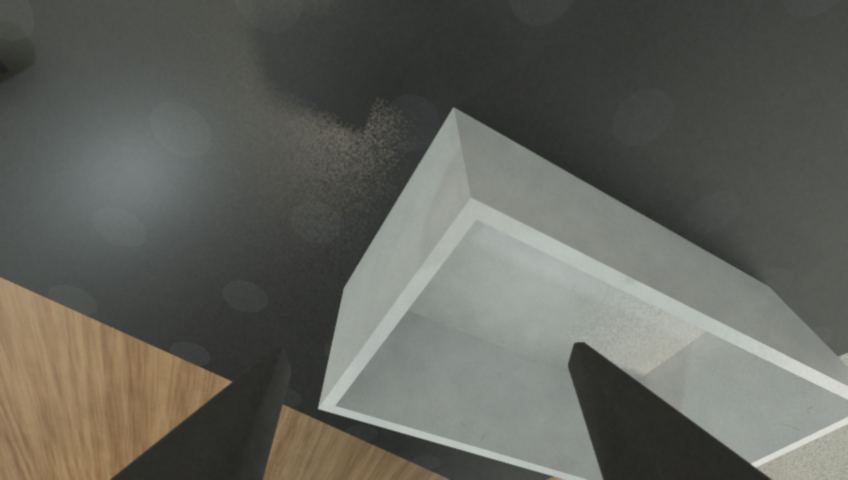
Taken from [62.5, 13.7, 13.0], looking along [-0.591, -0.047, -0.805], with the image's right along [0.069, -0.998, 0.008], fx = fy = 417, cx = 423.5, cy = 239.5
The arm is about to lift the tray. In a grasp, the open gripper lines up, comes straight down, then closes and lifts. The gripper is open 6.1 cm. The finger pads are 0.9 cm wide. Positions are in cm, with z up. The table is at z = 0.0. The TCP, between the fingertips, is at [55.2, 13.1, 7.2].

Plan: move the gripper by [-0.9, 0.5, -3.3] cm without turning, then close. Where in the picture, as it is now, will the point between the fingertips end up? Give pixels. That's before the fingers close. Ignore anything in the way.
[408, 284]

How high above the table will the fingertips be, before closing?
3.9 cm

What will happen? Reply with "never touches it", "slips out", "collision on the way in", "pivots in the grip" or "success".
success
